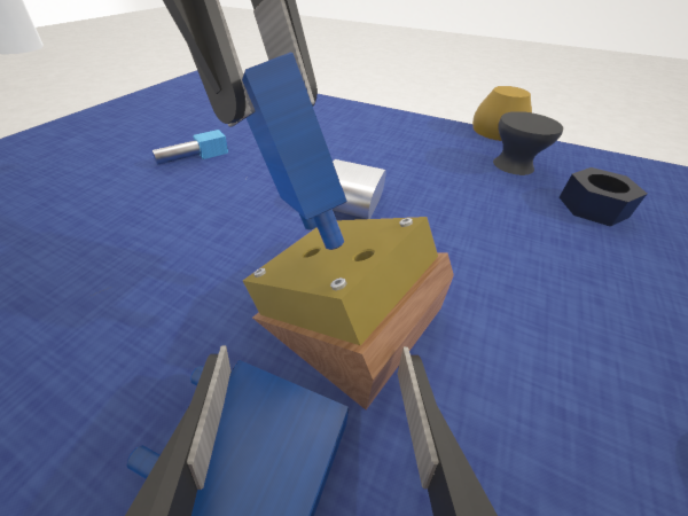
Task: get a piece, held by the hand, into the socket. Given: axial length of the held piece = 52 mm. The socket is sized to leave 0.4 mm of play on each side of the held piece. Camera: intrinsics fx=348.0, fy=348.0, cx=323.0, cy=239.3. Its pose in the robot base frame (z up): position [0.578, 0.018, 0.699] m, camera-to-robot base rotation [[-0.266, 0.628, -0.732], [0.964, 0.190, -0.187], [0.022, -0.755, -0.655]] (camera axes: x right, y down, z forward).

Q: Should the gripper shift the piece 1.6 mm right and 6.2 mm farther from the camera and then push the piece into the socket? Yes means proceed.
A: No. Roll the piece 29° counterclockwise, as seen from its tail end. Then make that move, and guide it straight in.
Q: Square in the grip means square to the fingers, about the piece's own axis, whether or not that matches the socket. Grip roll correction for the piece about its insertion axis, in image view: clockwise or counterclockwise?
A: counterclockwise
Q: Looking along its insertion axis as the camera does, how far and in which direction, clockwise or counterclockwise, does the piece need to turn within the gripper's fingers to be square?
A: It needs to turn 29° counterclockwise in the fingers.
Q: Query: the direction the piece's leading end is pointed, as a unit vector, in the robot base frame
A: [0.20, 0.45, -0.87]
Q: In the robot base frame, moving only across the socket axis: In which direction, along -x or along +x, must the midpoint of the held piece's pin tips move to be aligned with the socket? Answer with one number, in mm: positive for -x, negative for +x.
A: 6.1
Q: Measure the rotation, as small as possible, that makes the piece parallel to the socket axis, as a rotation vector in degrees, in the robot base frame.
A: [0, 0, 0]
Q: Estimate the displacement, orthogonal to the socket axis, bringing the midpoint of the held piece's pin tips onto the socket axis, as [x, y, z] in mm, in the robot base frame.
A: [-6.1, -0.9, -1.9]
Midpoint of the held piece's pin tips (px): [323, 235]
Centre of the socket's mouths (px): [335, 253]
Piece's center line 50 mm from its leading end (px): [262, 85]
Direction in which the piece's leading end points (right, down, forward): [0.36, 0.87, 0.34]
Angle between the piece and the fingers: 10°
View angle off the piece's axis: 71°
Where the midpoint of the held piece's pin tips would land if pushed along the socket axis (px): [333, 261]
